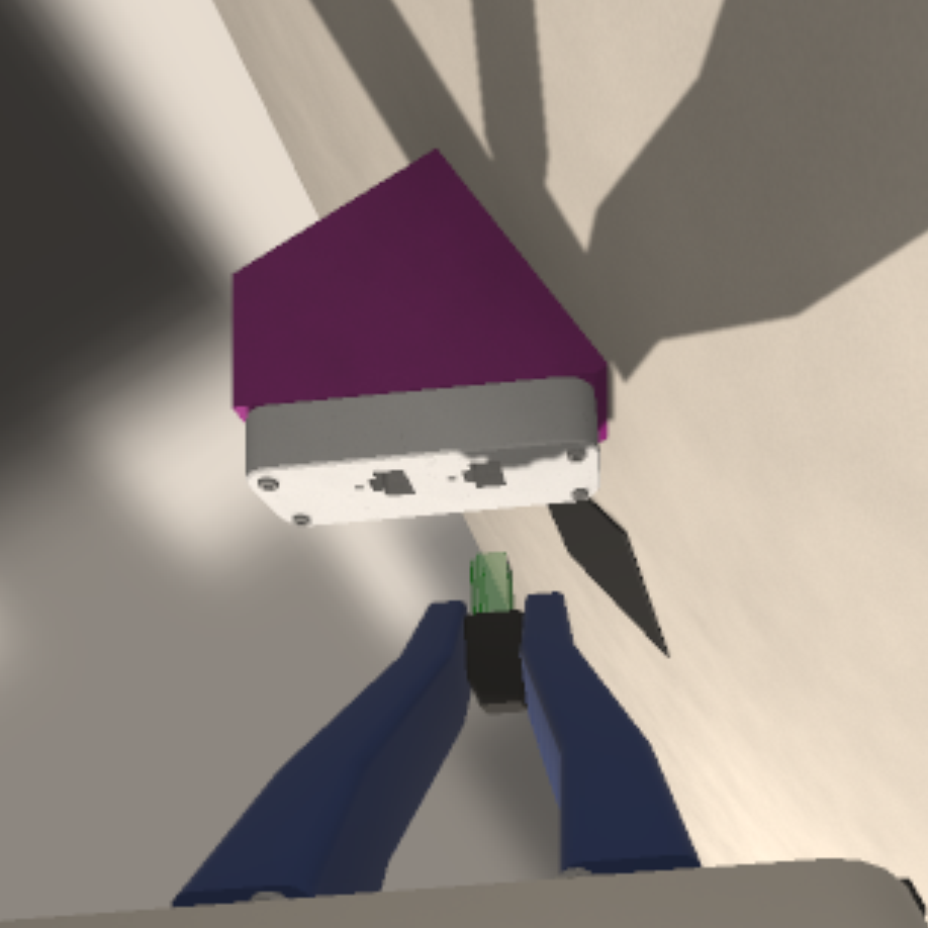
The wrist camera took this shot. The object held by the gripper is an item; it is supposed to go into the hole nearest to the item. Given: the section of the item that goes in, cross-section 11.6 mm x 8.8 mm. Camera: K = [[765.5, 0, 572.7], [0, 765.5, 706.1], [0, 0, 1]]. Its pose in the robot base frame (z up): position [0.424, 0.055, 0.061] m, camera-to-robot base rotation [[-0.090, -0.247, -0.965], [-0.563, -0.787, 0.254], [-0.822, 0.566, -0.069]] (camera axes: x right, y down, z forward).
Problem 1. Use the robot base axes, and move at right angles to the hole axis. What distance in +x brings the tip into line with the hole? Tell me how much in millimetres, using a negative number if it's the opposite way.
0.2
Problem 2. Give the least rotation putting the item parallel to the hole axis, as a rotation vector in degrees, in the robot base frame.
[0, 0, 0]
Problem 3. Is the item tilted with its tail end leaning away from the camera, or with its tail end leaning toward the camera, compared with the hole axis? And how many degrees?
0°
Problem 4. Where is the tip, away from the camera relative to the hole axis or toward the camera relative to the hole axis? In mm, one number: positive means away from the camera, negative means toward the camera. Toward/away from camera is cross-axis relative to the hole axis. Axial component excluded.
0.1
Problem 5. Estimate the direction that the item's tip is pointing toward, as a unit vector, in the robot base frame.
[0.07, 0.86, -0.51]
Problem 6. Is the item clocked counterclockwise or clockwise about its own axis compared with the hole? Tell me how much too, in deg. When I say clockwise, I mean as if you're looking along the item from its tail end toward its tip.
Can't tell exactly from this view: probably between 19° clockwise and 10° counterclockwise. A closer look or another angle would help.
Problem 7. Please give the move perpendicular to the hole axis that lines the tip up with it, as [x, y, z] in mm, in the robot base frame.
[0.2, 0.2, 0.3]
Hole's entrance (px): (487, 474)
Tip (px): (494, 561)
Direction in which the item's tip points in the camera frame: [-0.08, -0.98, 0.19]
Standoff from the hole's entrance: 21.9 mm
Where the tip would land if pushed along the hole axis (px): (489, 474)
